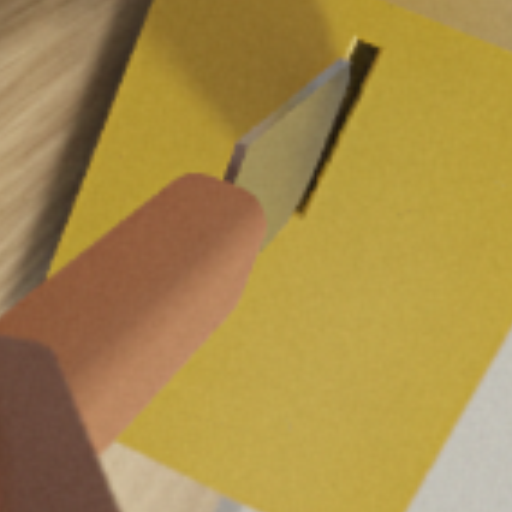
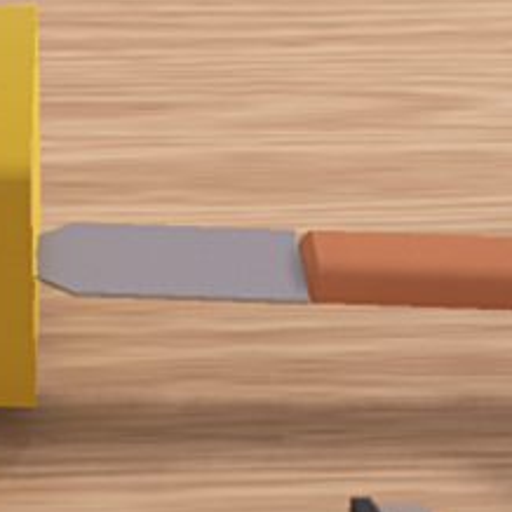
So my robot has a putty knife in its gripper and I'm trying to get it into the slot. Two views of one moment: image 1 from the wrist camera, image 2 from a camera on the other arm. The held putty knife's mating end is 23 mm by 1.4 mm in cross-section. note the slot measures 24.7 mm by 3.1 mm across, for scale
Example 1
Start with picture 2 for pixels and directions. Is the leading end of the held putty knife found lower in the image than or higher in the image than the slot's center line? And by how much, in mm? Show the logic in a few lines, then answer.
Leading end at [36, 256], slot at [35, 256]
Gap along the axis ≈ 0.3 mm
Pushed straight in, it lands at [35, 256]
Its miss has a component of 0.2 px toward the bottom of the picture
Scale that way ≈ 4.71 px/mm
Offset = 0.2 / 4.71 = 0.0 mm
Answer: 0.0 mm
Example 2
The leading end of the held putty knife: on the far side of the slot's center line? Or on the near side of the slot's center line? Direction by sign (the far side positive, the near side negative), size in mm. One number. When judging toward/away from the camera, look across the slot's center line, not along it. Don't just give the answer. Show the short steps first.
Picture 2: leading end at [36, 256], slot at [35, 256]
Picture 1: leading end at [327, 130], slot at [328, 129]
Let g be the gap along the axis, d the offset away from picture 2's camera, and s the offset downward in picture 2
s ≈ 0.1 mm
In picture 2 it looks 0.3 mm out along the axis: 1.0 g + 0.02 d = 0.3
In picture 1 it looks 0.1 mm out along the axis: 0.3 g + 0.88 d - 0.36 s = 0.1
Solving: g = 0.3 mm, d = 0.1 mm
Answer: 0.1
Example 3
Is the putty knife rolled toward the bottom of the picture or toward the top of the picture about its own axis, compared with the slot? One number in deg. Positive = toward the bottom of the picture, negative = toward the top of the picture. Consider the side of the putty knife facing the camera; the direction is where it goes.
4
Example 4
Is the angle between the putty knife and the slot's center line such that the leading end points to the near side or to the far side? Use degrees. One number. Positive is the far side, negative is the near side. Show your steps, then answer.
If it were straight, the putty knife would be seen about 89° from end-on
It's seen about 90° from end-on
Its rear end leans 90 - 89 = 1° to the far side, so its leading end points to the near side
Answer: -1
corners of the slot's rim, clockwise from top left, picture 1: [357, 39], [379, 48], [301, 214], [280, 205]
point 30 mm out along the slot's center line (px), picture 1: [278, 190]
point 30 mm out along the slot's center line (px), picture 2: [176, 255]
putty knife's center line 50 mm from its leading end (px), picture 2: [271, 264]
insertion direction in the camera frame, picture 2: [-1.00, 0.01, 0.02]
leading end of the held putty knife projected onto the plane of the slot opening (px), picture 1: [327, 129]
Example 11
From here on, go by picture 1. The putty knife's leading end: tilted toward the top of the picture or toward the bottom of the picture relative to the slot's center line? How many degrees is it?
down, 1°
